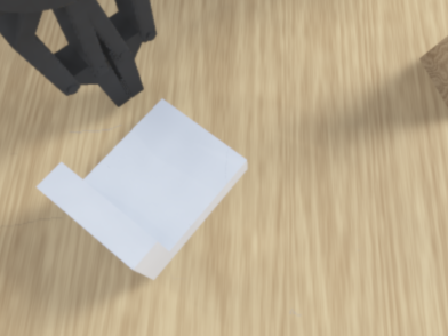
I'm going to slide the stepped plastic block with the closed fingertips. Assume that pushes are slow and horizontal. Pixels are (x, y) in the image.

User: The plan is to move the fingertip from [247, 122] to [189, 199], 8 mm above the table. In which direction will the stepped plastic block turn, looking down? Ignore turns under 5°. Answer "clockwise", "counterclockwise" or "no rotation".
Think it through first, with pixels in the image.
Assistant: In the image, it goes mostly down.
The center of mass is at [144, 194].
The push's line passes right of the center of mass.
Pushing down, right of the center of mass, turns it clockwise.
Answer: clockwise
